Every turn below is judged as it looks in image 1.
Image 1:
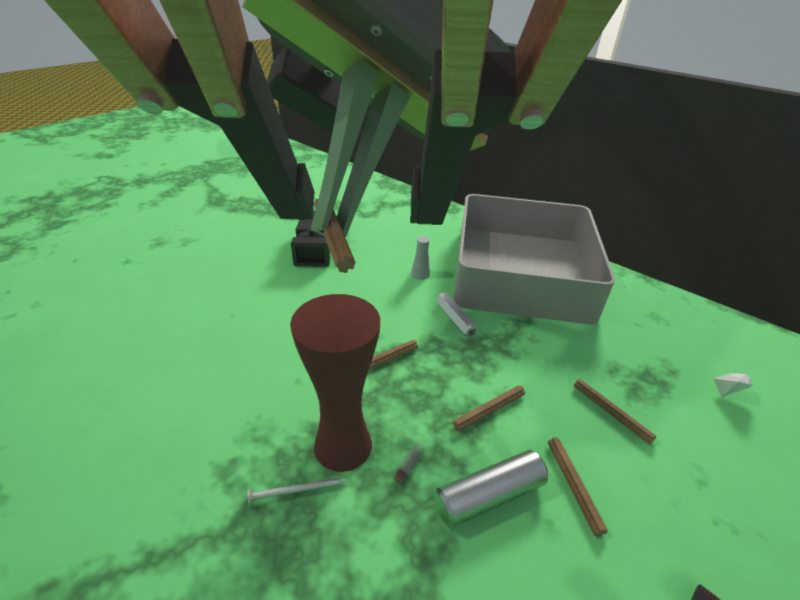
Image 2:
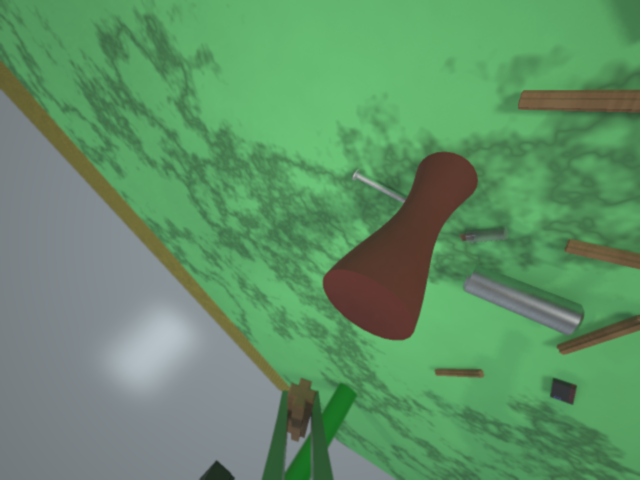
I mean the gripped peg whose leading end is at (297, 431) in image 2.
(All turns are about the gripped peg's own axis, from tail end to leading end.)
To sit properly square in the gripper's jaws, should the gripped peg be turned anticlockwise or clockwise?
clockwise
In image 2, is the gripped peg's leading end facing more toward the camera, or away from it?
away
